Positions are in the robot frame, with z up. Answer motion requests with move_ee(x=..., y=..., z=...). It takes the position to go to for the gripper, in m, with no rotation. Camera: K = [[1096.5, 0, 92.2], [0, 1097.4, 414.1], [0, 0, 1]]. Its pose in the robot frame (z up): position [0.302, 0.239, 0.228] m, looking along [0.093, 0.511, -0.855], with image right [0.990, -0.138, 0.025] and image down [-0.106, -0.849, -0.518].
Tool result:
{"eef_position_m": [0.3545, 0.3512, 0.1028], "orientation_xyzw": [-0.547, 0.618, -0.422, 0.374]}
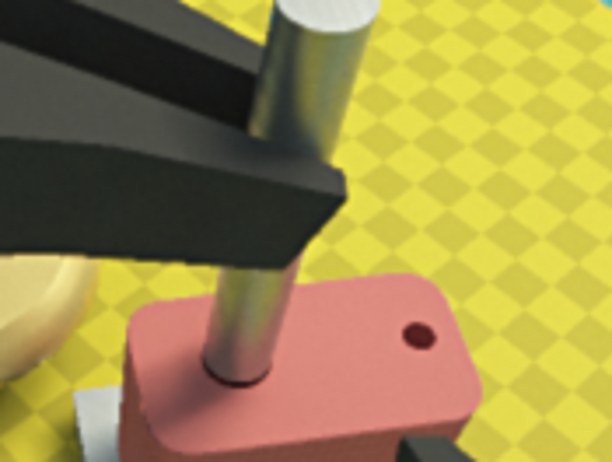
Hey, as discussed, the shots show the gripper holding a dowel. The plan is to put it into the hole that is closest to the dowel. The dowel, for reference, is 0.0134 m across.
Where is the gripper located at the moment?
[0.3545, 0.3512, 0.1028]
